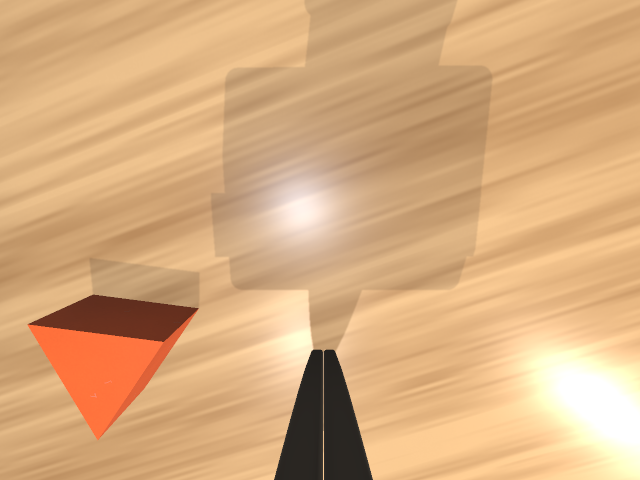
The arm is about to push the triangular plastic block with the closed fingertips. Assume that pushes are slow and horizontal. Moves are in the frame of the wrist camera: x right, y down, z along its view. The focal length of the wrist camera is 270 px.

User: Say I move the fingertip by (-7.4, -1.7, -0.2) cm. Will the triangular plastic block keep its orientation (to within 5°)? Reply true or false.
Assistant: false
